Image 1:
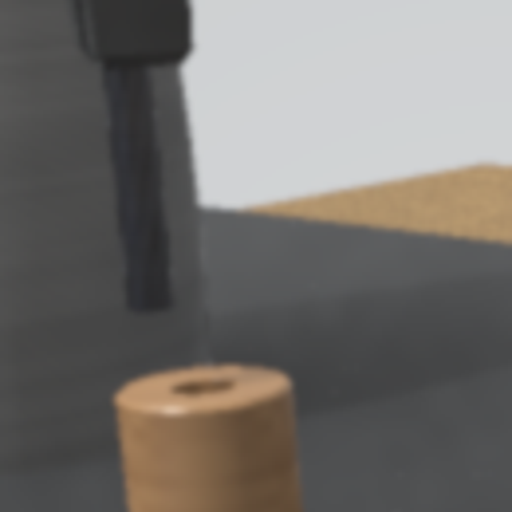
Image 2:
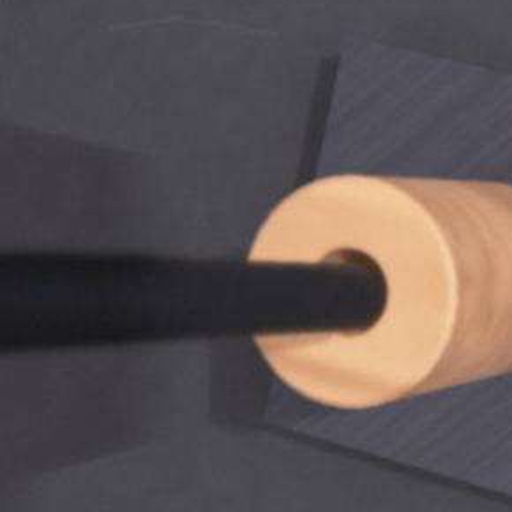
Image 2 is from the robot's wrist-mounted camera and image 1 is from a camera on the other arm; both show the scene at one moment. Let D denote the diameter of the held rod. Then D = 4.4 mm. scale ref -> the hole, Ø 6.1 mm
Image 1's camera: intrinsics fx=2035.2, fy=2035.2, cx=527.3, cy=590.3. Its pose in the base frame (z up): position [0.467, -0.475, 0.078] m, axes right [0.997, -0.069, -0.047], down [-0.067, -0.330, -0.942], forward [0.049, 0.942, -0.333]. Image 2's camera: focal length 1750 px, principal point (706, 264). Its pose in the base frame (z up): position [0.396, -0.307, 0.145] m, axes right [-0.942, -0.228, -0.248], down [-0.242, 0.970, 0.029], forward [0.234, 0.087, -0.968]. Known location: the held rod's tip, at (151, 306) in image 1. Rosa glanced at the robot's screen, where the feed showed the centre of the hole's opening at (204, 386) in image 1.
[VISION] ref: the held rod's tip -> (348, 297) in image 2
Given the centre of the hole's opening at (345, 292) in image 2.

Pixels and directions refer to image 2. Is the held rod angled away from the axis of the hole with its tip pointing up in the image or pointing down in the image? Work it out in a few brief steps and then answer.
Tip at (348, 297)
30 mm back along its center line: (66, 300)
If it were straight, that would be at (68, 326)
The difference has a component of 26.1 px up in the image
At about 20.95 px/mm, that's 26.1 / 20.95 = 1.2 mm
Its back end leans asin(1.2 / 30) = 2° that way, so its tip points down in the image
Answer: Down

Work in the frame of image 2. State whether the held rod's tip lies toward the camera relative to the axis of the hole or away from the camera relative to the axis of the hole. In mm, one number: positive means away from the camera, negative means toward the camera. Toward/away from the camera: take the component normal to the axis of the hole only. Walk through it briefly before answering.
Image 2: tip at (348, 297), hole at (345, 292)
Image 1: tip at (151, 306), hole at (204, 386)
Let g be the gap along the axis, d the offset away from image 2's camera, and s the offset downward in image 2
s ≈ 0.3 mm
In image 2 it looks -0.1 mm out along the axis: 0.44 g + 0.9 d = -0.1
In image 1 it looks 7.6 mm out along the axis: 0.97 g + 0.05 d + 0.22 s = 7.6
Solving: g = 8.0 mm, d = -4.0 mm
Answer: -4.0

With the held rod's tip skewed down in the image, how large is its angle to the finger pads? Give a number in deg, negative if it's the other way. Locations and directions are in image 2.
1
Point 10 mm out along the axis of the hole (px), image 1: (193, 279)
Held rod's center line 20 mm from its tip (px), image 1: (128, 82)
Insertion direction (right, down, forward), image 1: [0.05, 0.94, 0.33]
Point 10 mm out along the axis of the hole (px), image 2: (275, 299)
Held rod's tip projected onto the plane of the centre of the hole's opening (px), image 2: (399, 291)
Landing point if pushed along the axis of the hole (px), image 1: (160, 391)

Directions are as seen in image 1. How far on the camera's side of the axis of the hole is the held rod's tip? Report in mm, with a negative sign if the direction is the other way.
0.6
